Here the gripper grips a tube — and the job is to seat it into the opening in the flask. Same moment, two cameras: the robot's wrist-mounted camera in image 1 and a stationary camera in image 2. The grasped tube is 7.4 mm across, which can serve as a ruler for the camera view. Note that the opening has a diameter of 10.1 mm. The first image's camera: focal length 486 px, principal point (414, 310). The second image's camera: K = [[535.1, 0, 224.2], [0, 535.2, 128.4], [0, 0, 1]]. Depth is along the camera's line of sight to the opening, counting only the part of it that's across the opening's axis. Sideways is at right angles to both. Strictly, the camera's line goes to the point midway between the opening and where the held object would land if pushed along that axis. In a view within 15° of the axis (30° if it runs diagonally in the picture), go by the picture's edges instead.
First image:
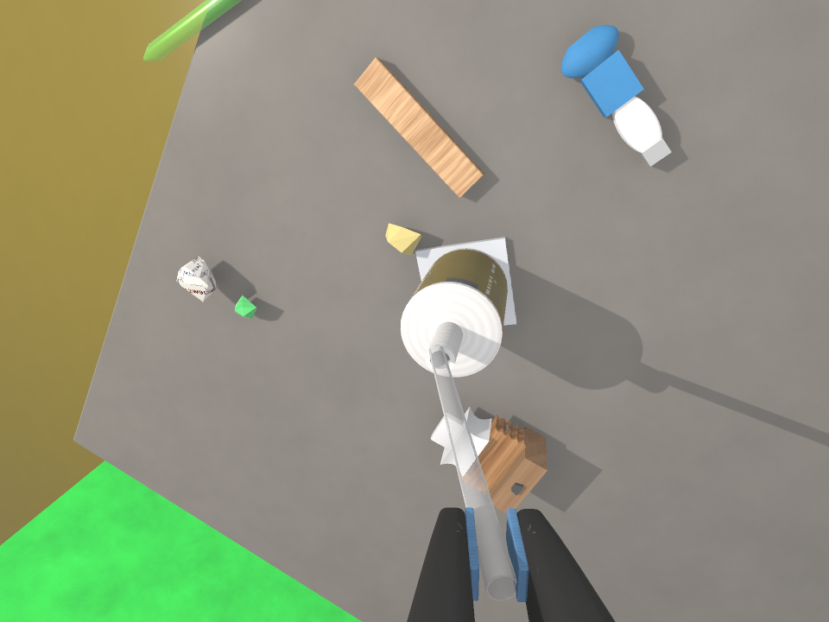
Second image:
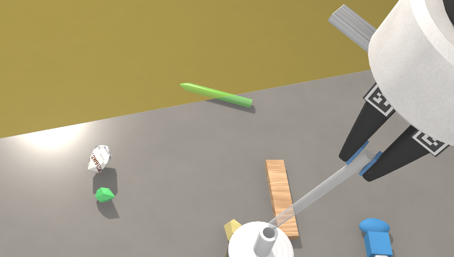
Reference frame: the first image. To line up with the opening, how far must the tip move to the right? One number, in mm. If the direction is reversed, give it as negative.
3.2
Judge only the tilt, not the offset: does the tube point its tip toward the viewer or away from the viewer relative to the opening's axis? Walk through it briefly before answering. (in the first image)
Tip at (436, 351)
50 mm back along its center line: (450, 401)
If it were straight, that would be at (414, 406)
The difference has a component of 15.2 px toward the viewer
At about 2.14 px/mm, that's 15.2 / 2.14 = 7.1 mm
Its tail end leans asin(7.1 / 50) = 8° that way, so its tip points away from the viewer
Answer: away
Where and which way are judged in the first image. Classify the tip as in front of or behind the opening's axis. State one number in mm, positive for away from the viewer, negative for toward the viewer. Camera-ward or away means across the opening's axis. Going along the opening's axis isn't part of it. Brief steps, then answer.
The first image: tip at (436, 351), opening at (440, 360)
The second image: tip at (272, 225), opening at (268, 232)
Let g be the gap along the axis, d the offset away from the first image's camera, and s the offset to the right in the first image
s ≈ -3.2 mm
In the first image it looks -3.4 mm out along the axis: 0.48 g + 0.88 d + 0.01 s = -3.4
In the second image it looks 6.7 mm out along the axis: 0.5 g - 0.72 d - 0.48 s = 6.7
Solving: g = 2.7 mm, d = -5.3 mm
Answer: -5.3
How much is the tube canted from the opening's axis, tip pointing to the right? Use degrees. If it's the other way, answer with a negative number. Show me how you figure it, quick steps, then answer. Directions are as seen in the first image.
Tip at (436, 351)
50 mm back along its center line: (450, 401)
If it were straight, that would be at (414, 406)
The difference has a component of 31.5 px to the right
At about 2.56 px/mm, that's 31.5 / 2.56 = 12.3 mm
Its tail end leans asin(12.3 / 50) = 14° that way, so its tip points to the left
Answer: -14
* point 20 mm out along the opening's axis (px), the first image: (432, 379)
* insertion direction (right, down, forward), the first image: [0.21, -0.36, 0.91]
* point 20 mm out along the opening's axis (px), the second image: (273, 221)
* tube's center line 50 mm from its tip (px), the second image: (302, 203)
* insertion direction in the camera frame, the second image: [-0.13, 0.61, 0.78]
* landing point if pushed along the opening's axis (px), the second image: (271, 226)
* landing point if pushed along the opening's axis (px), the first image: (437, 348)
